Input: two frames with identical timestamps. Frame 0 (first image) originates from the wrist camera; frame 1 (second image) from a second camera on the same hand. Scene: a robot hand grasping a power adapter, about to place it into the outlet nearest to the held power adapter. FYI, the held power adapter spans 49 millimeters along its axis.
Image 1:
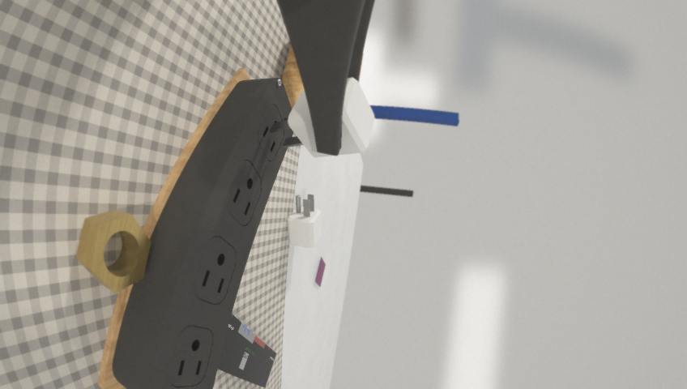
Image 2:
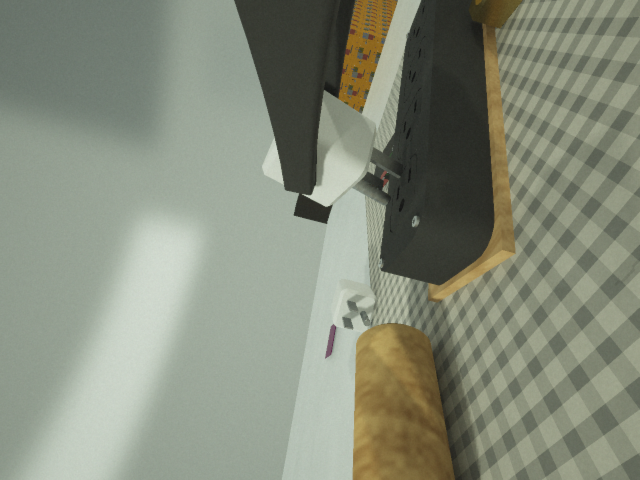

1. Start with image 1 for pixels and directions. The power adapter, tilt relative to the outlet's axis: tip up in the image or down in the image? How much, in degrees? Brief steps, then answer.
Tip at (281, 129)
30 mm back along its center line: (326, 120)
If it were straight, that would be at (333, 130)
The difference has a component of 10.0 px up in the image
At about 1.91 px/mm, that's 10.0 / 1.91 = 5.2 mm
Its rear end leans asin(5.2 / 30) = 10° that way, so its tip points down in the image
Answer: Down, 10°
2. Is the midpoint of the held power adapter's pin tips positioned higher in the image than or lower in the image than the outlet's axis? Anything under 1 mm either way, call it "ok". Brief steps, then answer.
Tip at (281, 129), outlet at (272, 132)
Gap along the axis ≈ 6.2 mm
Pushed straight in, it lands at (272, 128)
Its miss has a component of 3.9 px up in the image
Scale that way ≈ 1.73 px/mm
Offset = 3.9 / 1.73 = 2.3 mm
Answer: Higher
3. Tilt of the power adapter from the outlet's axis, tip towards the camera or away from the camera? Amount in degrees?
Away, 15°
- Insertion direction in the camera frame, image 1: [-0.98, -0.10, 0.20]
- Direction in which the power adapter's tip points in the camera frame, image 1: [-0.88, 0.02, 0.47]
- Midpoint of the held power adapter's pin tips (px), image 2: (389, 189)
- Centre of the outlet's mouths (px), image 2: (402, 193)
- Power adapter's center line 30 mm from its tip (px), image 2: (327, 153)
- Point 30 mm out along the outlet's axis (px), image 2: (333, 175)
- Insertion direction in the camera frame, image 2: [0.97, 0.24, 0.06]
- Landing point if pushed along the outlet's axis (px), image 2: (404, 193)
